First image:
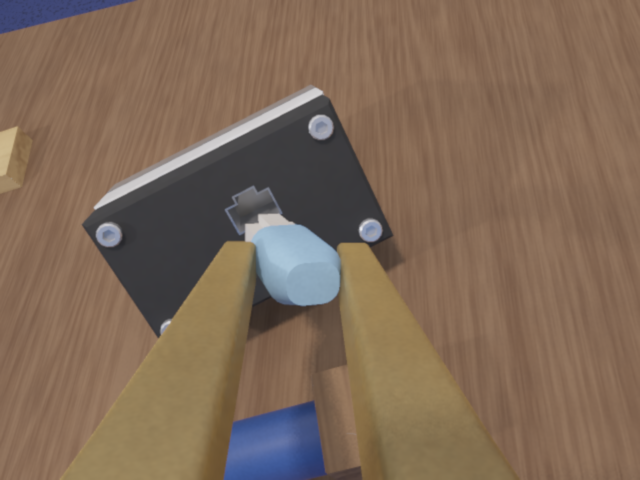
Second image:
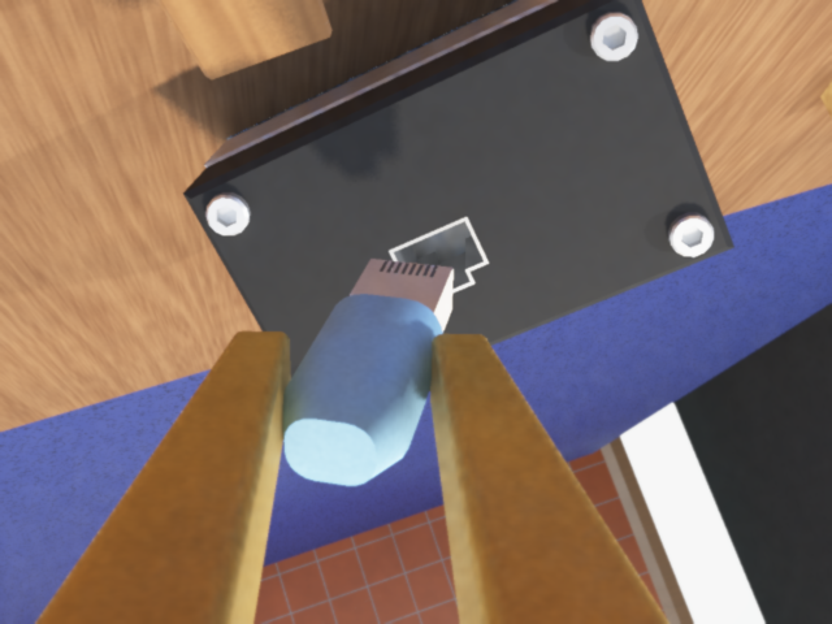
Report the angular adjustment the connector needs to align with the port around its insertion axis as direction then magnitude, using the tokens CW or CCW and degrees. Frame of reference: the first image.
CCW 27
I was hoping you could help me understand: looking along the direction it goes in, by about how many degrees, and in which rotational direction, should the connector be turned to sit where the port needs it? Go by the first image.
27° counterclockwise
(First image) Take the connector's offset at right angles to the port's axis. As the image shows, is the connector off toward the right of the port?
Yes
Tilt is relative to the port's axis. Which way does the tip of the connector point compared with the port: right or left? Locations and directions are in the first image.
Left
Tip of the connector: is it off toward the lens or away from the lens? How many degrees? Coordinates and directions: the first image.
Away from the lens, 4°
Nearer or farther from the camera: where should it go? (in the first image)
nearer
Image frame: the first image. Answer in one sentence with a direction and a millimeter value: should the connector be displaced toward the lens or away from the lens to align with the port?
It should be displaced 2.1 mm toward the lens.
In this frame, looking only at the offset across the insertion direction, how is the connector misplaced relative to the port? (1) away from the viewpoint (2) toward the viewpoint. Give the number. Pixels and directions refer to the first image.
1
